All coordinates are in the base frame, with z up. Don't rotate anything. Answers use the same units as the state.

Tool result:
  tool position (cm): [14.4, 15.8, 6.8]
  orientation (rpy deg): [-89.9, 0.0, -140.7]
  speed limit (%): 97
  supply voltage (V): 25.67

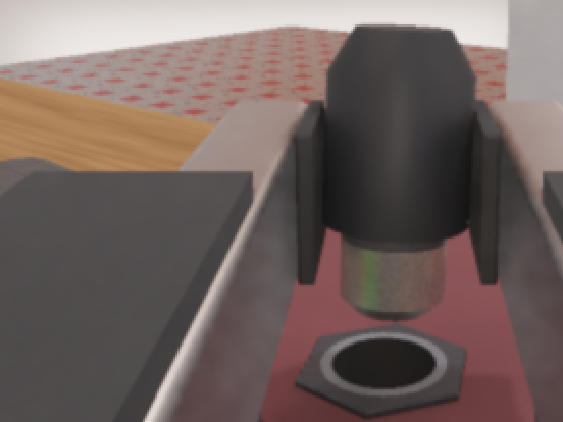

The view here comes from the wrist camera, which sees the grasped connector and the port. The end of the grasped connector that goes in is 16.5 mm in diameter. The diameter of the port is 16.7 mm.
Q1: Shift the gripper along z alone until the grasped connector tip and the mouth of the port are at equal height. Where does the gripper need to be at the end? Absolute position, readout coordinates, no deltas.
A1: [14.4, 15.8, 5.8]
